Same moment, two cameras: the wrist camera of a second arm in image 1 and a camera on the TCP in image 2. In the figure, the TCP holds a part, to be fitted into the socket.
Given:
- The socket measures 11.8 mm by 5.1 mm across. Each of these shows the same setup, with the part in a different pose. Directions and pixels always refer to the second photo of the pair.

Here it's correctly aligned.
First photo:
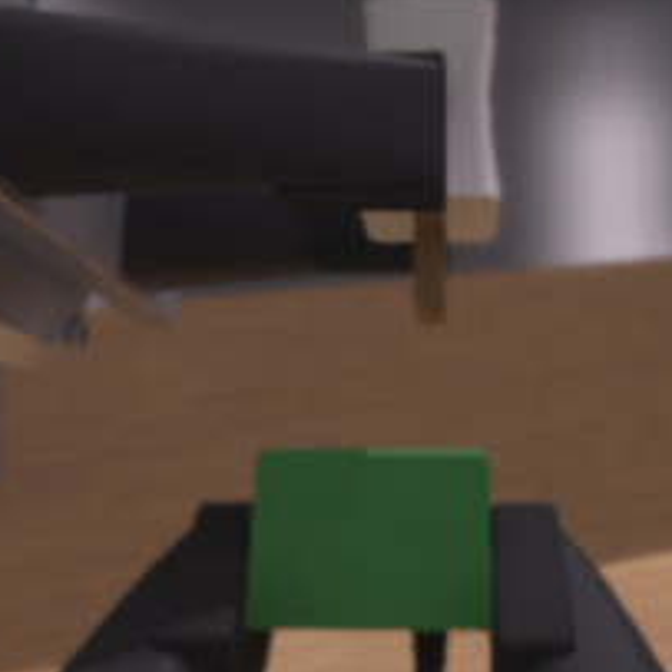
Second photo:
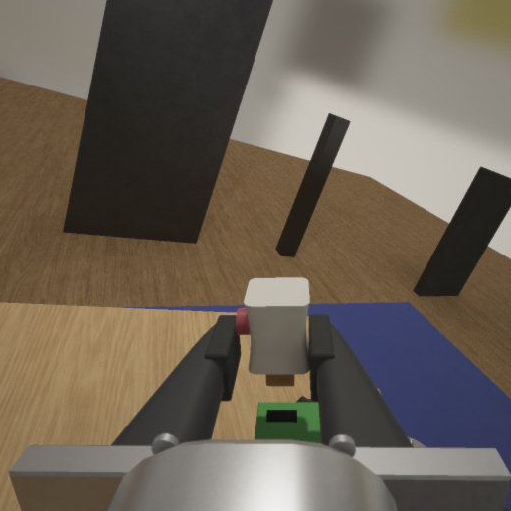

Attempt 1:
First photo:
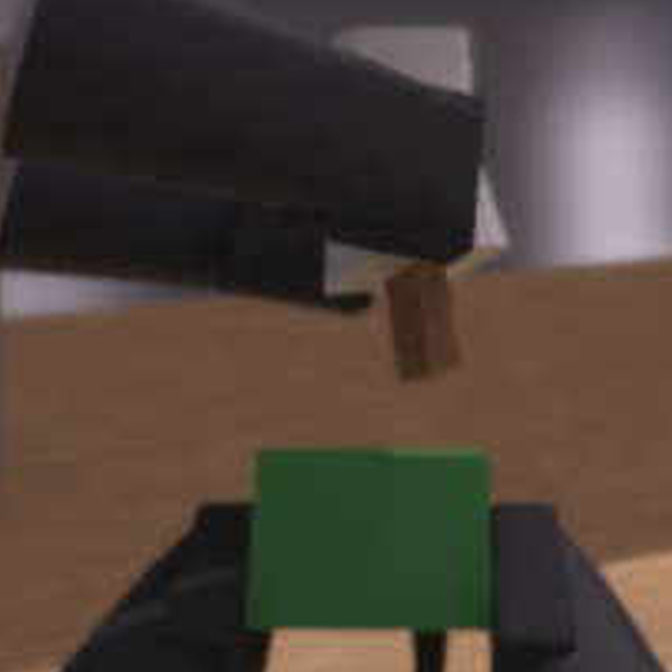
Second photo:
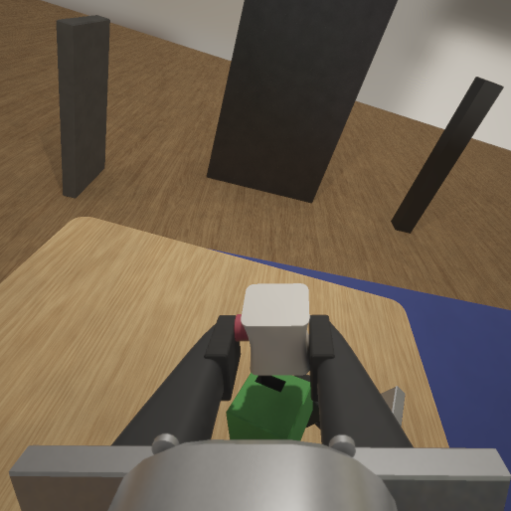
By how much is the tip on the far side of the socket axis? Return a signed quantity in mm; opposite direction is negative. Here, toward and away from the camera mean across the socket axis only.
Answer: -2.7
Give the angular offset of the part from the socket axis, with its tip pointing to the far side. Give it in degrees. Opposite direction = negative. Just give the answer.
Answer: 9
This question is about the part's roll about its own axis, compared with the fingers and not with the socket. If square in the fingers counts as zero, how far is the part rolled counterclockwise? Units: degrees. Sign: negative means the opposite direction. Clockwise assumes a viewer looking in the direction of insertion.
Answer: 0
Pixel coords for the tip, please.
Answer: [282, 370]
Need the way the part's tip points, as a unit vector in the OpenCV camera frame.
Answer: [0.04, 0.86, 0.50]

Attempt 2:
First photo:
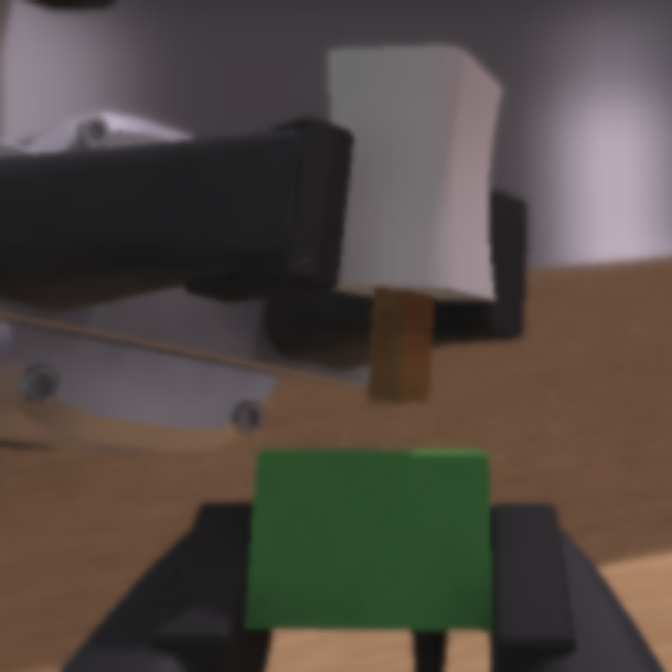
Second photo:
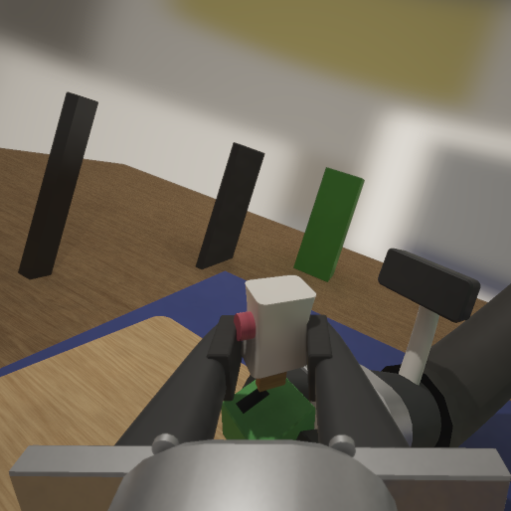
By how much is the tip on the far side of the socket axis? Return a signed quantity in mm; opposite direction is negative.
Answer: 0.5
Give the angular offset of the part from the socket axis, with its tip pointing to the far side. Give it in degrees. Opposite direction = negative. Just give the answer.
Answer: -7
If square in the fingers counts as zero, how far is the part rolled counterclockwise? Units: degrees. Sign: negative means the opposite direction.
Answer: 27
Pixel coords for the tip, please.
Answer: [270, 384]
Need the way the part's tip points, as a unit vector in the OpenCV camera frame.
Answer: [-0.10, 0.98, 0.18]
